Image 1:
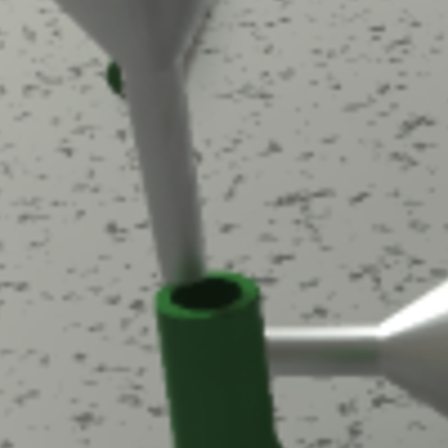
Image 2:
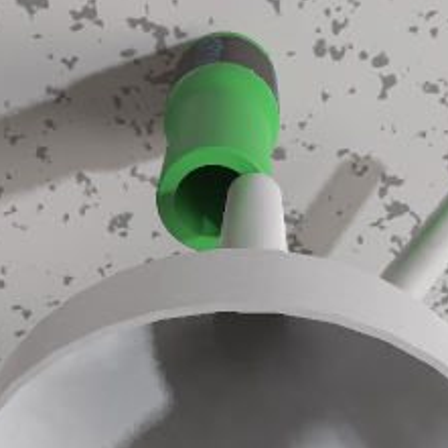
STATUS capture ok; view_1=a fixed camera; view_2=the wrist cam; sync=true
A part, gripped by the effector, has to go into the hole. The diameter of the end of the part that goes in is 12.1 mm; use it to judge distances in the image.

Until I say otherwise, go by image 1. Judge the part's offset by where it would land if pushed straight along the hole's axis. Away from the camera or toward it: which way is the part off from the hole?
away
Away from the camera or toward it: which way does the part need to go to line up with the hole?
toward
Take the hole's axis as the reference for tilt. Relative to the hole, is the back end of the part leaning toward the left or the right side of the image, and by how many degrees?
Toward the left side, 2 degrees
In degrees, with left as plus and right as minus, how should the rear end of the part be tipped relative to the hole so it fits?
-2°
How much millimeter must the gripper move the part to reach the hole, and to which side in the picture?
4 mm to the right
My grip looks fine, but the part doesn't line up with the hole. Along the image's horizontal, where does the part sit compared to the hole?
To the left of it.
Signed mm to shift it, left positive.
-4 mm
